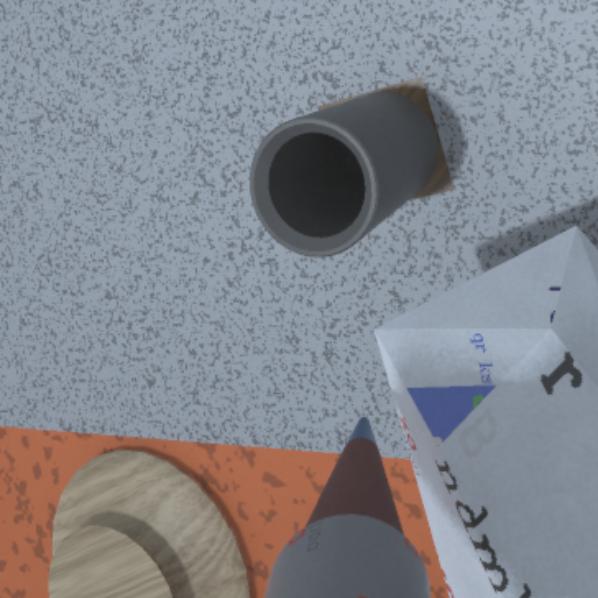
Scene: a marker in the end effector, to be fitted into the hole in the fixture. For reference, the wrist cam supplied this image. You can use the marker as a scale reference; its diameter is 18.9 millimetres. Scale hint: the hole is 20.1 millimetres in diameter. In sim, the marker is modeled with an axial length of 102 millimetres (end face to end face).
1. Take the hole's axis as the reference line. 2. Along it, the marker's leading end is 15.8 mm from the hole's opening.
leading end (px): (363, 422)
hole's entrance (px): (311, 187)
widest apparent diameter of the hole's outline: 108 px
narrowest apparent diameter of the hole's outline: 96 px
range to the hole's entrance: 15.1 cm
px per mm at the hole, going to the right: 4.9
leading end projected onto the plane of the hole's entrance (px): (394, 377)
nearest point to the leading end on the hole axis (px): (272, 209)

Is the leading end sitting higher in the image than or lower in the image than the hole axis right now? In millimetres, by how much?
33 mm lower

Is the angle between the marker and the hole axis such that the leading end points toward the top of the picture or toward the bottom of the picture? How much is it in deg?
0.2 deg up

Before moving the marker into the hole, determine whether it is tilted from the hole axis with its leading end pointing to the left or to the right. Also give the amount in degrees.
17.9 deg left
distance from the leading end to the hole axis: 37 mm
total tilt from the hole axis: 17.9 deg
